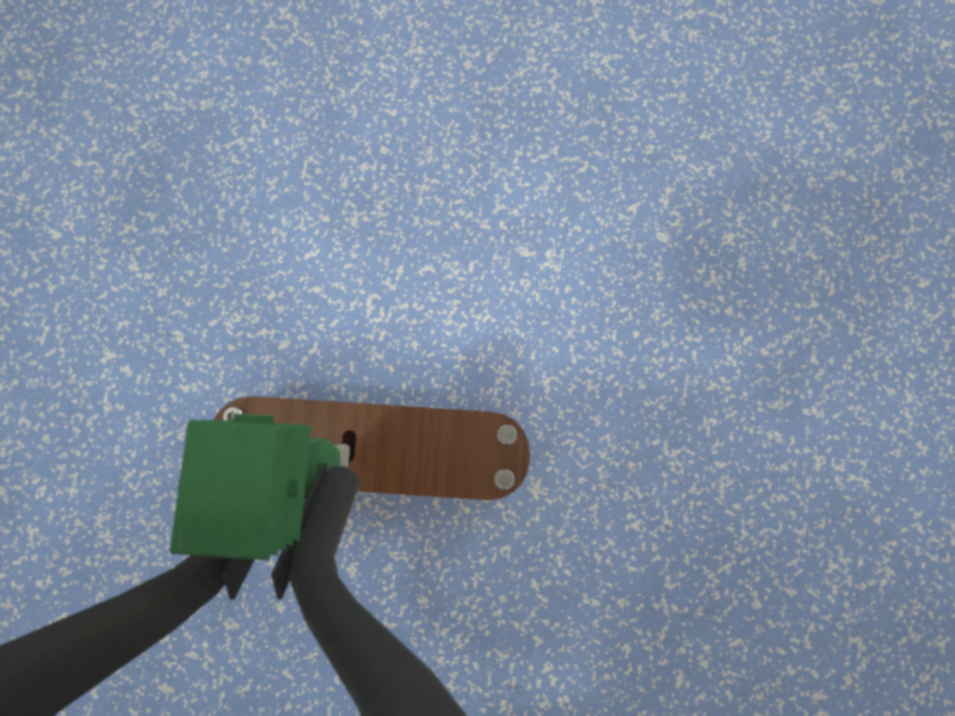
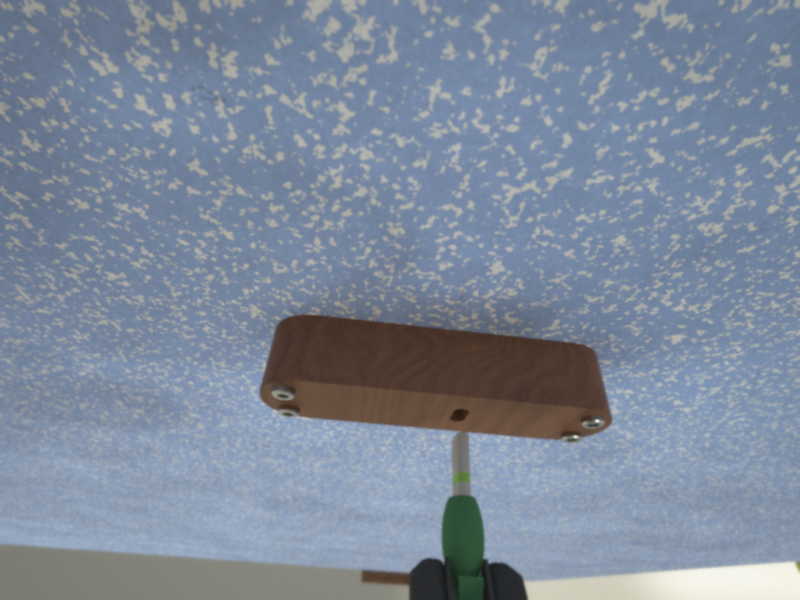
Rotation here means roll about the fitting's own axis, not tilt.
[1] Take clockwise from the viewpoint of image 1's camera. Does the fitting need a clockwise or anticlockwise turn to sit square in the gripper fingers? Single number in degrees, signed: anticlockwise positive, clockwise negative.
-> 3.7

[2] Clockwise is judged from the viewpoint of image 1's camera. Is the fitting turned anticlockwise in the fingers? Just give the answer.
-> no
